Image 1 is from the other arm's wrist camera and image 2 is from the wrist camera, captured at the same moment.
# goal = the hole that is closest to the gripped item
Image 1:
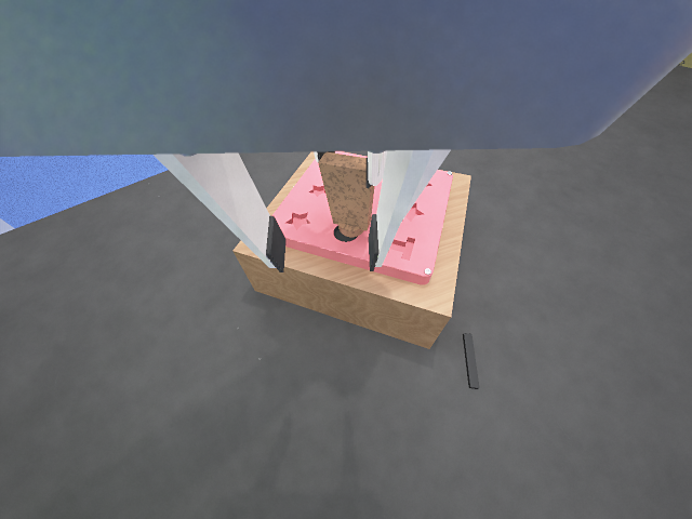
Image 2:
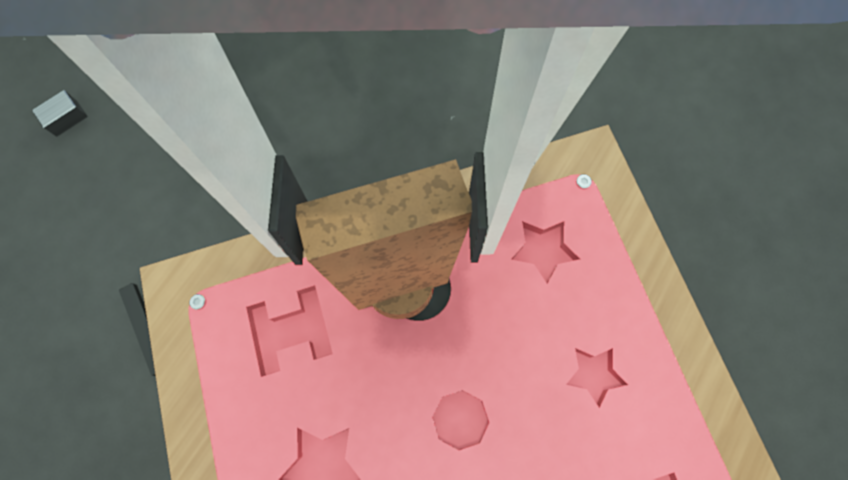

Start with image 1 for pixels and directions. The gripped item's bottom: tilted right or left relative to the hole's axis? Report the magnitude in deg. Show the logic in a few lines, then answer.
Bottom at [352, 227]
50 mm back along its center line: [349, 190]
If it were straight, that would be at [352, 189]
The difference has a component of 2.6 px left
At about 1.09 px/mm, that's 2.6 / 1.09 = 2.4 mm
Its back end leans asin(2.4 / 50) = 3° that way, so its bottom points right
Final answer: 3 degrees right

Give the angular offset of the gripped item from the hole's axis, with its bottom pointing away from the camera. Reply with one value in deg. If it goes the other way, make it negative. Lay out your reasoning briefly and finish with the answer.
If it were straight, the gripped item would be seen about 44° from end-on
It's seen about 43° from end-on
Its back end leans 44 - 43 = 1° toward the camera, so its bottom points away from the camera
Final answer: 1

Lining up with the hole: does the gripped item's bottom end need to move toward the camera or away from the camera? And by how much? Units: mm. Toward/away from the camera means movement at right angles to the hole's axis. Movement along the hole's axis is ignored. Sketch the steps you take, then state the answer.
Image 1: bottom at [352, 227], hole at [346, 232]
Image 2: bottom at [399, 286], hole at [418, 288]
Let g be the gap along the axis, d the offset away from image 1's camera, and s the offset to the right in image 1
s ≈ 6.7 mm
In image 1 it looks 4.7 mm out along the axis: 0.68 g + 0.73 d - 0.01 s = 4.7
In image 2 it looks 2.5 mm out along the axis: 0.22 g - 0.88 d - 0.43 s = 2.5
Solving: g = 10.7 mm, d = -3.4 mm
Final answer: 3.4 mm away

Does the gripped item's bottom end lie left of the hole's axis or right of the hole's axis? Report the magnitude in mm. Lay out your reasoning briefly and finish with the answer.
Bottom at [352, 227], hole at [346, 232]
Gap along the axis ≈ 10.7 mm
Pushed straight in, it lands at [352, 234]
Its miss has a component of 6.1 px right
Scale that way ≈ 0.91 px/mm
Offset = 6.1 / 0.91 = 6.7 mm
Final answer: 6.7 mm right
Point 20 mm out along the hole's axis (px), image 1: [345, 219]
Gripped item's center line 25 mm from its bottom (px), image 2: [396, 268]
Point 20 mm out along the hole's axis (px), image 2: [416, 277]
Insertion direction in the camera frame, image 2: [0.04, 0.30, 0.95]
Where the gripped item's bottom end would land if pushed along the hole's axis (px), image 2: [401, 291]

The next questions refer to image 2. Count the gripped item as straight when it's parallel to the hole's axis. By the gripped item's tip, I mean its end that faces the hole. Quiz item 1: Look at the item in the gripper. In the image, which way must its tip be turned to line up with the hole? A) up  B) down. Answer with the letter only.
A

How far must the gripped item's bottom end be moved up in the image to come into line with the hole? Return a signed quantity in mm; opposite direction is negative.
1.4

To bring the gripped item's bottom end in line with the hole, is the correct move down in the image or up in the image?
Up
